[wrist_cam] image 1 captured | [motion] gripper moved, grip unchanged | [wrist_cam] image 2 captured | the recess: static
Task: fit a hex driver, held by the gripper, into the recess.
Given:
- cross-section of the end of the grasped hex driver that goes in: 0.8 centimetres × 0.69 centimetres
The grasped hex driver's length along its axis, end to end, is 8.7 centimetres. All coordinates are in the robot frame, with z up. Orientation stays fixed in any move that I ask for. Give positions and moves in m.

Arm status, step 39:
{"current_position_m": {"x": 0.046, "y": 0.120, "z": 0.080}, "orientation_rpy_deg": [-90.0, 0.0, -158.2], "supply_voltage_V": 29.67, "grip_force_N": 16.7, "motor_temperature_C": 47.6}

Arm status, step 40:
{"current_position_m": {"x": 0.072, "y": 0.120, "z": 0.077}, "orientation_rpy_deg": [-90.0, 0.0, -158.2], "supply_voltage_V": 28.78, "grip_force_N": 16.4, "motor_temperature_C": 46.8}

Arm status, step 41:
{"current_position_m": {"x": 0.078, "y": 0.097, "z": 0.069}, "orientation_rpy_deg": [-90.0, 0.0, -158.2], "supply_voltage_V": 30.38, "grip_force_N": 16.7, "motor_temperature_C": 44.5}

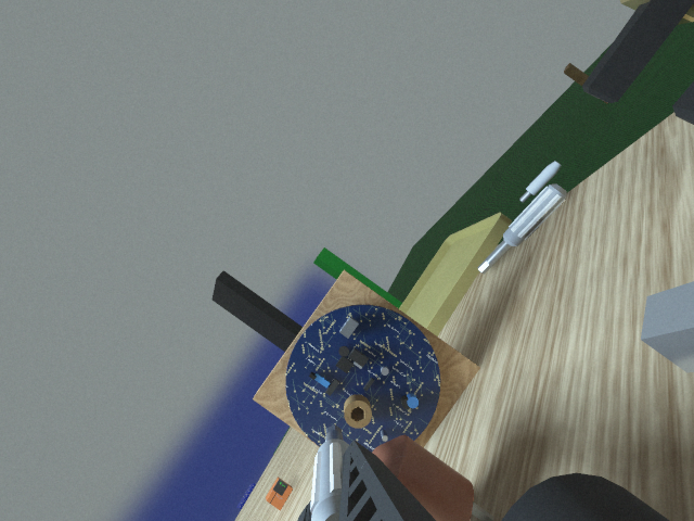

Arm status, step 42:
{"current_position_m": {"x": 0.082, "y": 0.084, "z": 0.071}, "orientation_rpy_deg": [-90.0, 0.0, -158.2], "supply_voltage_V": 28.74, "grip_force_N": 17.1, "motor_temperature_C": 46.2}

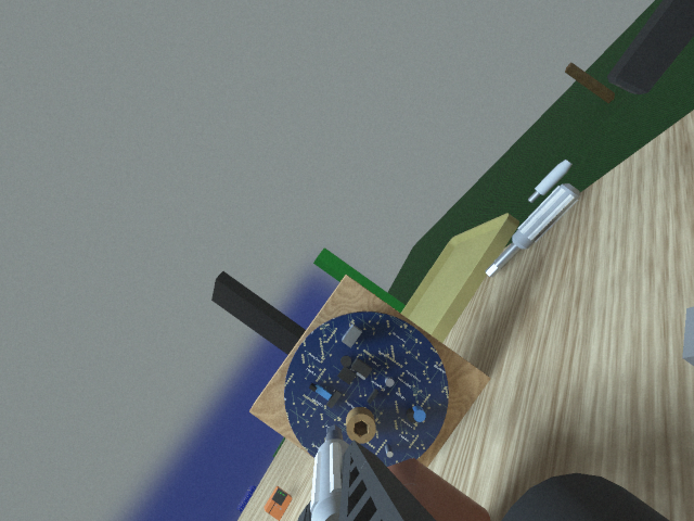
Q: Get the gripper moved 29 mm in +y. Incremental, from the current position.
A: {"x": 0.000, "y": 0.029, "z": 0.000}
